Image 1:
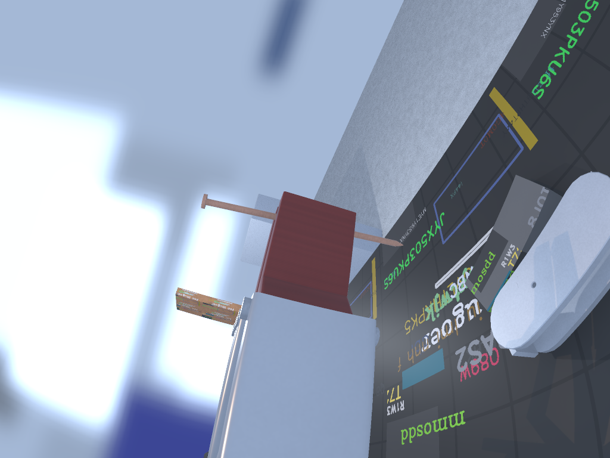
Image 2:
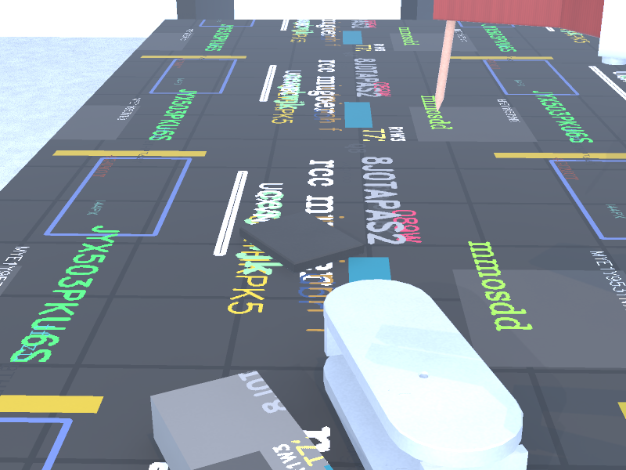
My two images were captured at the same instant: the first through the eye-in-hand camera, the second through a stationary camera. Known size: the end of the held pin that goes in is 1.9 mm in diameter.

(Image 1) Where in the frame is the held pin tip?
(403, 245)

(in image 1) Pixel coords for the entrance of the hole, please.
(533, 284)

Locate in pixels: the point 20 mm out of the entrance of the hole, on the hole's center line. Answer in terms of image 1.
(504, 275)

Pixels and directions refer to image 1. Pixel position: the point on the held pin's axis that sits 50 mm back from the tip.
(252, 211)

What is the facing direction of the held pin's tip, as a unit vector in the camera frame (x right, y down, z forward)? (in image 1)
[0.95, 0.21, 0.23]

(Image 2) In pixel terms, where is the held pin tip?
(437, 110)

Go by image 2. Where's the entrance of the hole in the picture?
(423, 374)

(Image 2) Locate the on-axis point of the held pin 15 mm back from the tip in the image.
(447, 43)

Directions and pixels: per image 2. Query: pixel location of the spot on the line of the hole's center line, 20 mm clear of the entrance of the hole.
(427, 304)

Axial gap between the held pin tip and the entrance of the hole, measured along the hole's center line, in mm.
68.3 mm

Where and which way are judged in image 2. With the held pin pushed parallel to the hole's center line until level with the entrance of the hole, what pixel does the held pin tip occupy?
(423, 375)

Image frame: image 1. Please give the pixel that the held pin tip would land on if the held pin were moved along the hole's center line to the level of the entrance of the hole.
(533, 284)

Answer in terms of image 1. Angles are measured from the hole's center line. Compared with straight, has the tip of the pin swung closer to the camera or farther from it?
farther
